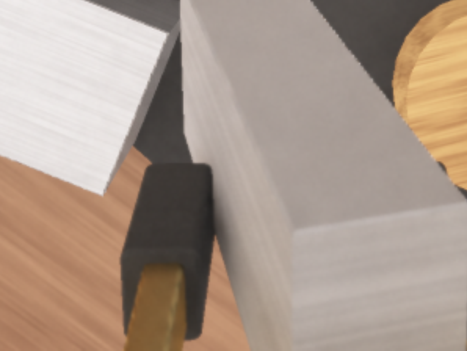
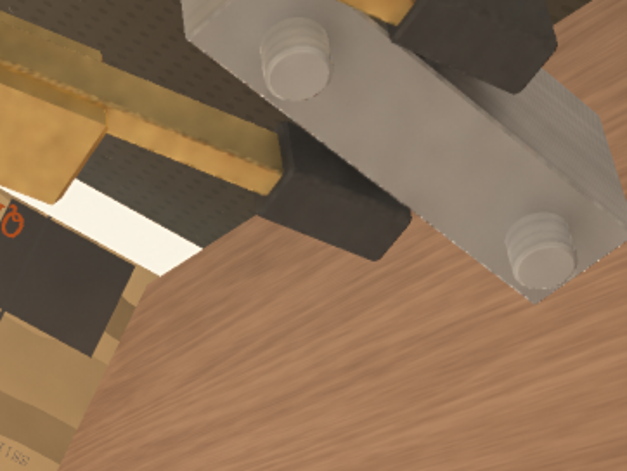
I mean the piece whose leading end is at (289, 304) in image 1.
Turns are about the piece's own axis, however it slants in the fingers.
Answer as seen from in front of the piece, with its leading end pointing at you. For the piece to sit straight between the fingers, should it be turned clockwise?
no
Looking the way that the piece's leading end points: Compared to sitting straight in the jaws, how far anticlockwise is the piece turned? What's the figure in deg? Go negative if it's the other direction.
15
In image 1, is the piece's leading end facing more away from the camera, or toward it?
away
